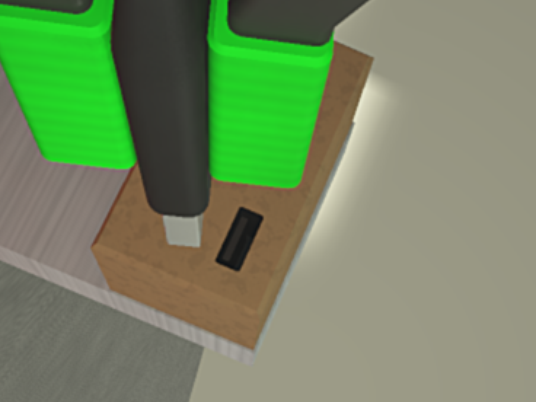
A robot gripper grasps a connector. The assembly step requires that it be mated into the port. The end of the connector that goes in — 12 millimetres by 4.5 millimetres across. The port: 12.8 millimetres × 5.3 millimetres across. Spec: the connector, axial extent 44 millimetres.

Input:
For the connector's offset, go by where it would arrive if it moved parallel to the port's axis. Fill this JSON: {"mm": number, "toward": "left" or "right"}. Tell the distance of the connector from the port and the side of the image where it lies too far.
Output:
{"mm": 8, "toward": "left"}
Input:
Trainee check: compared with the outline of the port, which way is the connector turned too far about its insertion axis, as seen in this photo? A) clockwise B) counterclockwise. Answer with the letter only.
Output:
B
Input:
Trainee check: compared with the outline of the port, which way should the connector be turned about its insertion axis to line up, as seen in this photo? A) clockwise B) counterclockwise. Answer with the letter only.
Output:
A
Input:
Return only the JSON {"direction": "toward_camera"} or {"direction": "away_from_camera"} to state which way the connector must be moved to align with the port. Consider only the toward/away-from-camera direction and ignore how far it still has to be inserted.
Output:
{"direction": "away_from_camera"}
